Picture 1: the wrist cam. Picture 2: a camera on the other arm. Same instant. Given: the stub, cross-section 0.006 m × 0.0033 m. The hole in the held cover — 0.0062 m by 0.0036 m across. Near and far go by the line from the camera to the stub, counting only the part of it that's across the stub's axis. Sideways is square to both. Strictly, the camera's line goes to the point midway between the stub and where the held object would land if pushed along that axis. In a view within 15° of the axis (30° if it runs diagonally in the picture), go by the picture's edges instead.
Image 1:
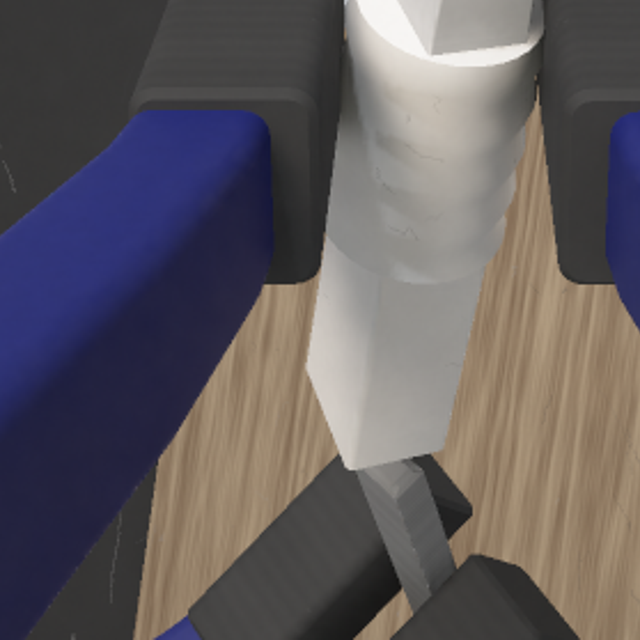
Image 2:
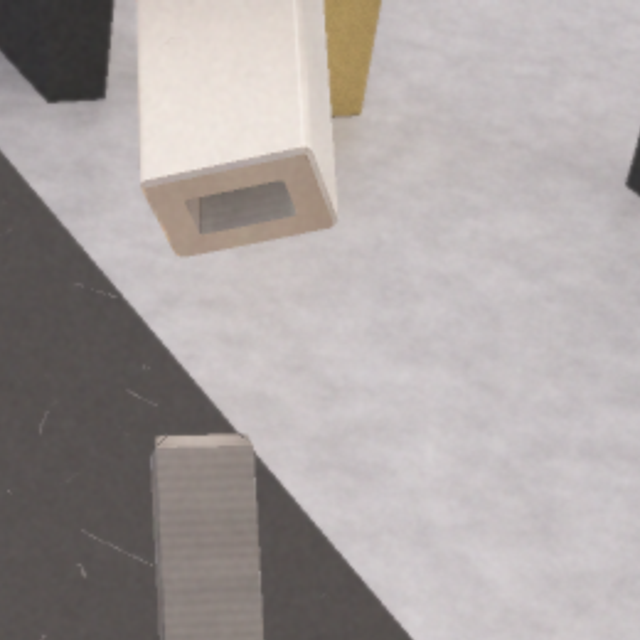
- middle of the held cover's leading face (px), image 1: [373, 408]
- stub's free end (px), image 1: [384, 459]
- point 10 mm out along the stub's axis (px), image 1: [362, 401]
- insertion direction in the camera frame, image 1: [0.14, 0.67, 0.73]
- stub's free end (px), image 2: [200, 437]
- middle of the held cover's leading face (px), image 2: [241, 208]
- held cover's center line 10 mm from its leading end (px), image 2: [235, 75]
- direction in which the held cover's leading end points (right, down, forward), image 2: [0.03, 0.93, -0.37]
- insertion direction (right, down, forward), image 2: [0.05, 1.00, -0.02]
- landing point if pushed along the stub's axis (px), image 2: [253, 434]
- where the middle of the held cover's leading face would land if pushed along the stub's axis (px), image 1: [403, 488]
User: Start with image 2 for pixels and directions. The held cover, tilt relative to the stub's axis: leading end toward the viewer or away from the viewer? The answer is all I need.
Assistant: toward
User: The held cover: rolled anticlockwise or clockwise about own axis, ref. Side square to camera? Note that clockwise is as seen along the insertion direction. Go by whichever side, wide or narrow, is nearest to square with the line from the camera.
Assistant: clockwise
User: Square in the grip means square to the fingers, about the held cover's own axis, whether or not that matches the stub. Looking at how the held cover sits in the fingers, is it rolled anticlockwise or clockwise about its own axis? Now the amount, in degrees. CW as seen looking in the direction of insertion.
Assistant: anticlockwise, 21 degrees
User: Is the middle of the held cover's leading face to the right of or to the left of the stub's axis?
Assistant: right
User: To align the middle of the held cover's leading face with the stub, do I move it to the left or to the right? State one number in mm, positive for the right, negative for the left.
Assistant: -3.2
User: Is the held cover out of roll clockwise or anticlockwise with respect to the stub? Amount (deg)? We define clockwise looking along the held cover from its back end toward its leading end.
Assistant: clockwise, 22 degrees
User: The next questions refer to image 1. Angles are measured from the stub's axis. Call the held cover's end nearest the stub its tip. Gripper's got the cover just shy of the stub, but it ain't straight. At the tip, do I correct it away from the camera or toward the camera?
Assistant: Away
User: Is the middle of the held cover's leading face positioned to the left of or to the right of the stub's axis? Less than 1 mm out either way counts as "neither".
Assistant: neither
